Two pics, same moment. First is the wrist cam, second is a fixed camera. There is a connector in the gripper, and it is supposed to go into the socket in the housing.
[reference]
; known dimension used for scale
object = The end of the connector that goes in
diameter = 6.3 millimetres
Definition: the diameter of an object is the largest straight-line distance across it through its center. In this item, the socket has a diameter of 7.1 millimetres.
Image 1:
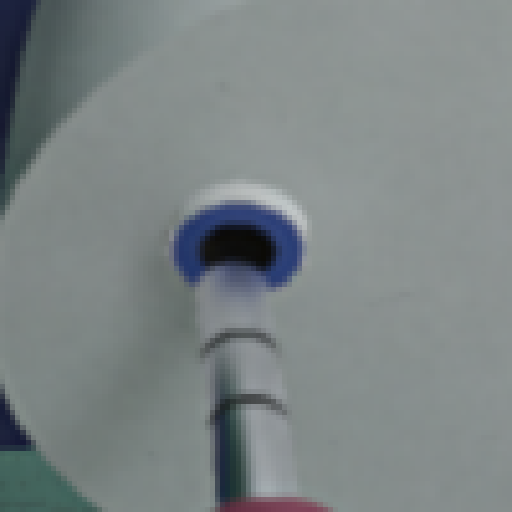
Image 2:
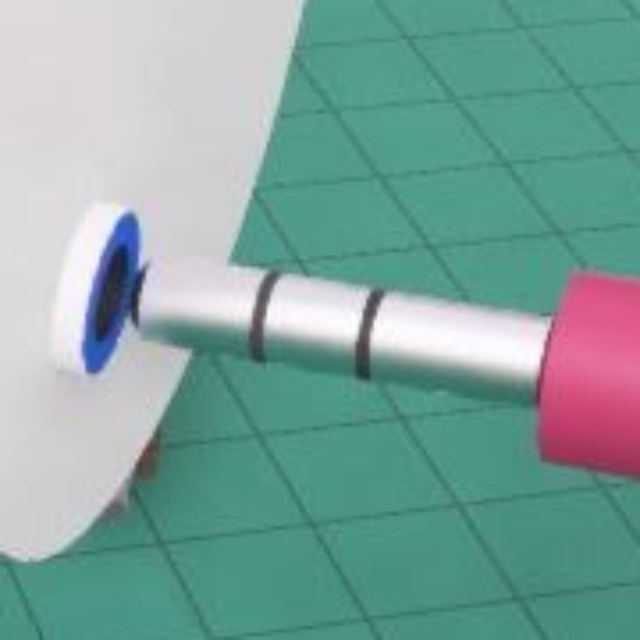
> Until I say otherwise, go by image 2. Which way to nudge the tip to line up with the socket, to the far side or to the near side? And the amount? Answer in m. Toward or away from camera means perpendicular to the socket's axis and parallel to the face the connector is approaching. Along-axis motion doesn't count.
Near side, 0.003 m

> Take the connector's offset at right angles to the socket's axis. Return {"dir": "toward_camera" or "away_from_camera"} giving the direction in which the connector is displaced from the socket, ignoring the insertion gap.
{"dir": "away_from_camera"}

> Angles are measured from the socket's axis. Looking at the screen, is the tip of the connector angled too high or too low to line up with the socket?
Too low

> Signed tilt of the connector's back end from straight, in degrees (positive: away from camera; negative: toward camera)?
-3°

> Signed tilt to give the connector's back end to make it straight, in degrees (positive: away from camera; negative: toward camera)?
+3°
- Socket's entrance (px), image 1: [237, 251]
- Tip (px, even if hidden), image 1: [230, 283]
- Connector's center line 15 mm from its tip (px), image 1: [246, 407]
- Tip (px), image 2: [140, 295]
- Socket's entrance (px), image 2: [111, 293]
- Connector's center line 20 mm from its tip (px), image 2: [417, 342]
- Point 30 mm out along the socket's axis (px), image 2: [530, 398]
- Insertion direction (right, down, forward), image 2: [-0.93, -0.26, 0.25]
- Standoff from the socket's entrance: 0.001 m
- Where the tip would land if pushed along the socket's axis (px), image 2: [121, 291]
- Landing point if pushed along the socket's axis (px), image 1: [230, 271]

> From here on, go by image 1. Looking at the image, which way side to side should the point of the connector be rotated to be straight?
Right

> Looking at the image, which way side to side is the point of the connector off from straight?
Left
